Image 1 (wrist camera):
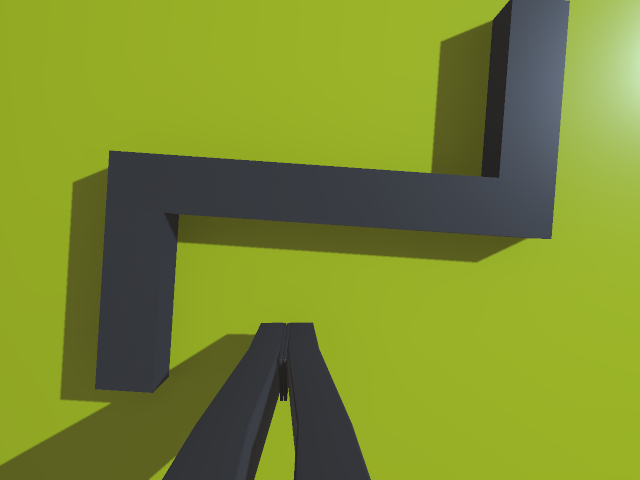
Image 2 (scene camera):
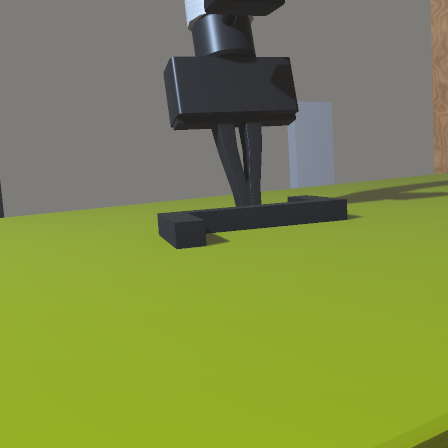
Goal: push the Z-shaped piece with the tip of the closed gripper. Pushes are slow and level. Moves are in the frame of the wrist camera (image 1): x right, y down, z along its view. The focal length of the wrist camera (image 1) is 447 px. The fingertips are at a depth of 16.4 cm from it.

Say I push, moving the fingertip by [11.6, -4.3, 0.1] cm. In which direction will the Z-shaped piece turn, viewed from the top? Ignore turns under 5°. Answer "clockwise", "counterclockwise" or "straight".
straight

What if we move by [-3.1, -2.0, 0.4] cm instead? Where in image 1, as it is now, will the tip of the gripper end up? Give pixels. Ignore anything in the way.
[205, 286]

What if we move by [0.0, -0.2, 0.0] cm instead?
[287, 334]

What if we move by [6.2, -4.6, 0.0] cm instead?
[454, 215]

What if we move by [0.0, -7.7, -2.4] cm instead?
[281, 113]
